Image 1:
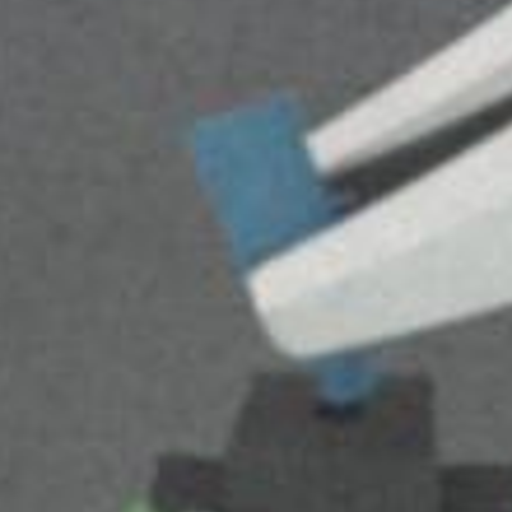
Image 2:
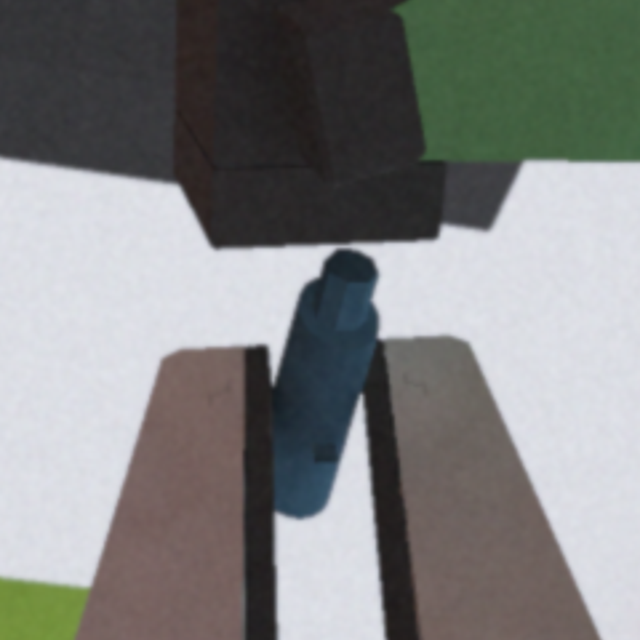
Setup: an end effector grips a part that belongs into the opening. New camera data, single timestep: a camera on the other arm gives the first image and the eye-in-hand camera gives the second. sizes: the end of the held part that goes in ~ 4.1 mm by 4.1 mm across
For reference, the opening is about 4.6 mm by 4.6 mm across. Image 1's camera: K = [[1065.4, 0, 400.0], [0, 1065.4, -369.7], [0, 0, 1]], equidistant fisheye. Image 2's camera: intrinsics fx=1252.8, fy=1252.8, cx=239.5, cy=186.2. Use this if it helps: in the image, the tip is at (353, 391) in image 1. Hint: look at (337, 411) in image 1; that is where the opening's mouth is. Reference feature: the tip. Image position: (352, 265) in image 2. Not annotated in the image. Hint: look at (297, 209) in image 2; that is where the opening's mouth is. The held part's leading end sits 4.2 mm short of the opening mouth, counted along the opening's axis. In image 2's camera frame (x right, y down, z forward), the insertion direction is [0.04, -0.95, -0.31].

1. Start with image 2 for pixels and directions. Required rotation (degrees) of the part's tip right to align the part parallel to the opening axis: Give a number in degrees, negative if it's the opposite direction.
-9
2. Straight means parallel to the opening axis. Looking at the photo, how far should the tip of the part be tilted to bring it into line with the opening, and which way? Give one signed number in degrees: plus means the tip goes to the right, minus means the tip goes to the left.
-9°
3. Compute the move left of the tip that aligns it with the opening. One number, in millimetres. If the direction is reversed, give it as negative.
4.4
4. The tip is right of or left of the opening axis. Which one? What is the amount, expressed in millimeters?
Right, 4.4 mm
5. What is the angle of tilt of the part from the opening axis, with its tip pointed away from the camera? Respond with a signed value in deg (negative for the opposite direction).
-19
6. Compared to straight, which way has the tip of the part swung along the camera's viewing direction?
Toward the camera
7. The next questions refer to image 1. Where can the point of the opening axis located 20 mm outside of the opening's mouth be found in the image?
(333, 201)
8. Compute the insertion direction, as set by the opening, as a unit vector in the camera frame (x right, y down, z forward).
[0.00, 0.97, -0.25]
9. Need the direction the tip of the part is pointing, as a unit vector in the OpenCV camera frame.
[0.36, 0.89, -0.29]
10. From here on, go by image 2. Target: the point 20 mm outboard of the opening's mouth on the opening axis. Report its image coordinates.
(285, 441)
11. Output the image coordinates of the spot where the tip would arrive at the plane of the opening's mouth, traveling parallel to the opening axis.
(355, 214)
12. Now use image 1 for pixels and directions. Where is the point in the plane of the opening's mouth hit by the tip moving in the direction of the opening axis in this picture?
(354, 433)
